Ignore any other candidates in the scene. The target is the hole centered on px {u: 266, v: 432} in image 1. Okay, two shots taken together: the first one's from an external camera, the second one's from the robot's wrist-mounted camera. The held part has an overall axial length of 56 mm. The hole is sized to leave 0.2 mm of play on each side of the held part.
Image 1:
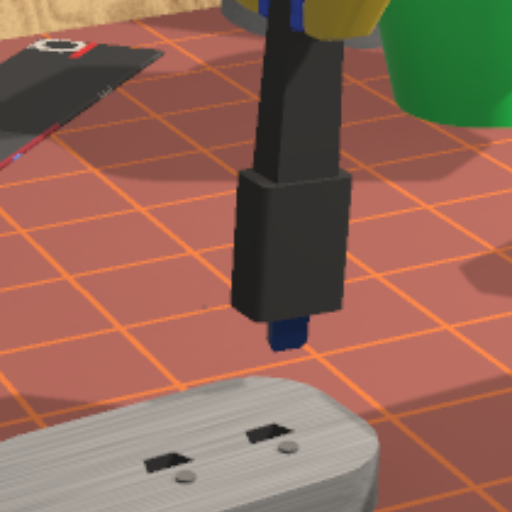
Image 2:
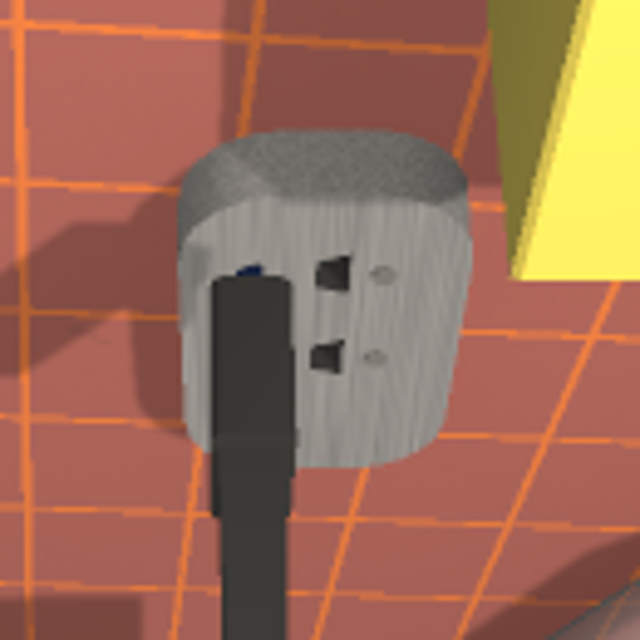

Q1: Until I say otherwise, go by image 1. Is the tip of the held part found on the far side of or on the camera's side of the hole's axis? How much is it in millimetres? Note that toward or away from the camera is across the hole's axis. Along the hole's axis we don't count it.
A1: far side, 9.2 mm

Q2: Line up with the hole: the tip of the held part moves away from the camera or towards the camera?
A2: towards

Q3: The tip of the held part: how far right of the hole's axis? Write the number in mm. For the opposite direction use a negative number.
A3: +1.8

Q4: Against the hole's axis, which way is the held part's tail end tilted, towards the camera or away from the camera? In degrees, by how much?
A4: away, 3°

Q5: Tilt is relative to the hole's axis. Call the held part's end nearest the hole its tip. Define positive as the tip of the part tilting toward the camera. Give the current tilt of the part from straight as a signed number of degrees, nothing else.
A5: 3

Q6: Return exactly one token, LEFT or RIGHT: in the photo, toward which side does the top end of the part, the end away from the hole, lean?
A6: RIGHT
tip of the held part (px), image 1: (283, 347)
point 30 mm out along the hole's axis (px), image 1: (263, 149)
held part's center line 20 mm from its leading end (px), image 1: (296, 161)
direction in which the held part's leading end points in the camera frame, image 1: [-0.03, 0.93, 0.36]
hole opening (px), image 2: (332, 274)
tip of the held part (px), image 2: (249, 278)
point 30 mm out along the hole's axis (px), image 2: (345, 604)
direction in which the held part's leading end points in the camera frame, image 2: [-0.01, -0.88, 0.47]
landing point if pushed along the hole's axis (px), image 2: (248, 225)
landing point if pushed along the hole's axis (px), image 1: (283, 391)

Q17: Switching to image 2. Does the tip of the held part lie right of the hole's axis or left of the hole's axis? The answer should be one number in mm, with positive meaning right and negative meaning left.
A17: -6.6

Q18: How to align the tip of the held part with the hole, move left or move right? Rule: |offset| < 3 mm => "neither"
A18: right
